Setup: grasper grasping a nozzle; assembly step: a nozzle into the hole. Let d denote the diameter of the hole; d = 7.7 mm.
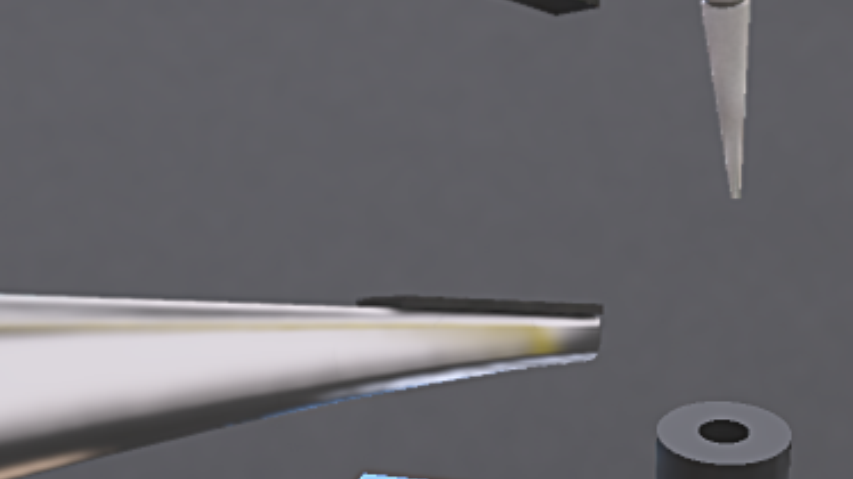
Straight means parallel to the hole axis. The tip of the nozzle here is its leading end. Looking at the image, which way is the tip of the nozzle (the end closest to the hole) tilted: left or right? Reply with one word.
right
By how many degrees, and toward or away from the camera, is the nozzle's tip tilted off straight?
9.1 degrees, away from the camera.
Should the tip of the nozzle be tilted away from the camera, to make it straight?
No
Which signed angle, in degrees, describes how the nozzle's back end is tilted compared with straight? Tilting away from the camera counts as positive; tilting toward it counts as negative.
-9.1°
